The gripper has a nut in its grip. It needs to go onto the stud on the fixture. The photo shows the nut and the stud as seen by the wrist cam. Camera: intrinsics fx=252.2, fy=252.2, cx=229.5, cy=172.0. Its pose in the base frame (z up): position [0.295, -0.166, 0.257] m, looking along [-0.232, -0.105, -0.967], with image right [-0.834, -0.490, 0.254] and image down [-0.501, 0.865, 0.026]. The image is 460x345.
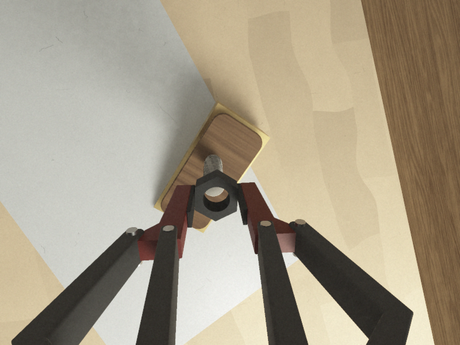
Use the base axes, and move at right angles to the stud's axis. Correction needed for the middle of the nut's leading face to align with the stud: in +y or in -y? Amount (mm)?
2.1 mm +y
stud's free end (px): (213, 186)
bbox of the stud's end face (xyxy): [202, 176, 223, 195]
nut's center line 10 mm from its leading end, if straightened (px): (216, 197)
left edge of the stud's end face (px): (202, 186)
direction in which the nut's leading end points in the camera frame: [-0.06, -0.33, 0.94]
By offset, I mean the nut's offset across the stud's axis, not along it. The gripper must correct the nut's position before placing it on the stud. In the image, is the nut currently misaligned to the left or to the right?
To the right
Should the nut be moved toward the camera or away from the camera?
away from the camera
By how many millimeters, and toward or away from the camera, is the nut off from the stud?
1.4 mm toward the camera.
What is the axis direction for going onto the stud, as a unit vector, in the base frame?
[0.00, -0.35, -0.94]
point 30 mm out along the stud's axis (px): (213, 206)
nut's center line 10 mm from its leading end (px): (216, 197)
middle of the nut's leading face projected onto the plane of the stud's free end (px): (216, 184)
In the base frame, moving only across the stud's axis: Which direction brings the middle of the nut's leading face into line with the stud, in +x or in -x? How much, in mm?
0.8 mm +x
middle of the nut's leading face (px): (216, 190)
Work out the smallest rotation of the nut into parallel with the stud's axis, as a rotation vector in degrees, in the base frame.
[0, 0, 0]
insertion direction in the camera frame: [-0.07, -0.33, 0.94]
